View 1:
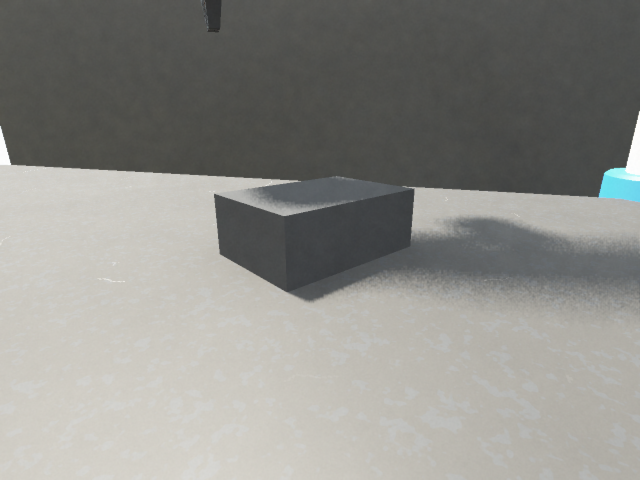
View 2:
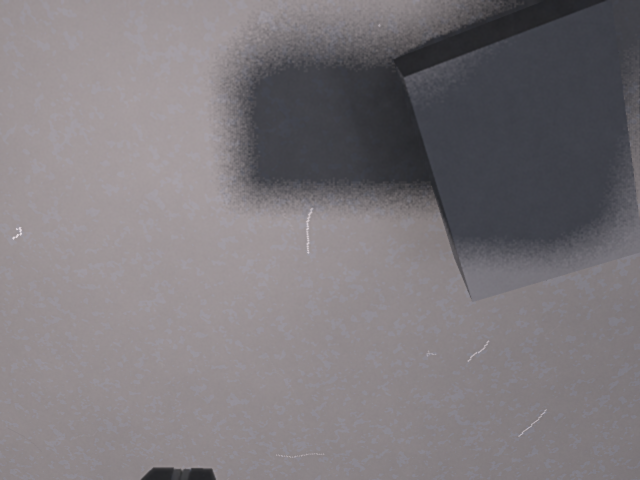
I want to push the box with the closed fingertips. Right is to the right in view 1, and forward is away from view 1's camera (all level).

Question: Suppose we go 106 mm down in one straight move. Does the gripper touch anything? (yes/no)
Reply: no
